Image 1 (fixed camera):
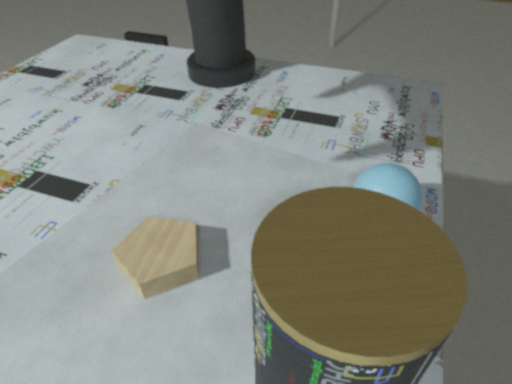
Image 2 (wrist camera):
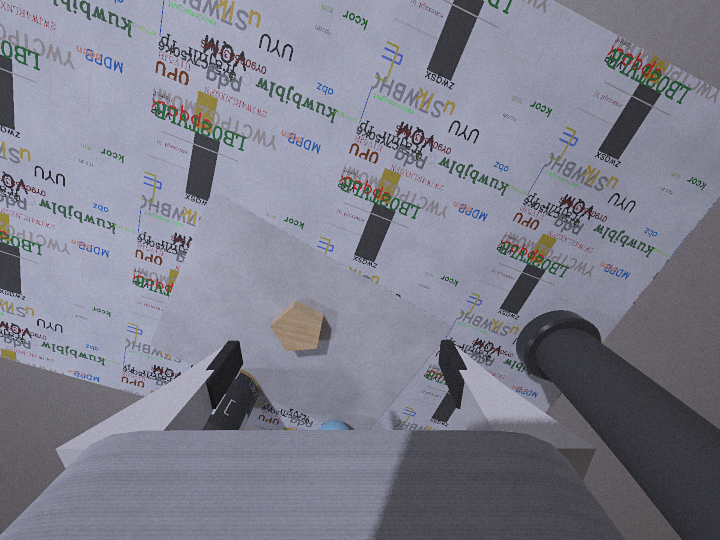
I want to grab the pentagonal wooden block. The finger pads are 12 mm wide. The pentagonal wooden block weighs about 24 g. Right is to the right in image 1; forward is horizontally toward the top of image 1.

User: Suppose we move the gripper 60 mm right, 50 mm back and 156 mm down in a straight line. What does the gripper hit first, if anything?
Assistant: Nothing
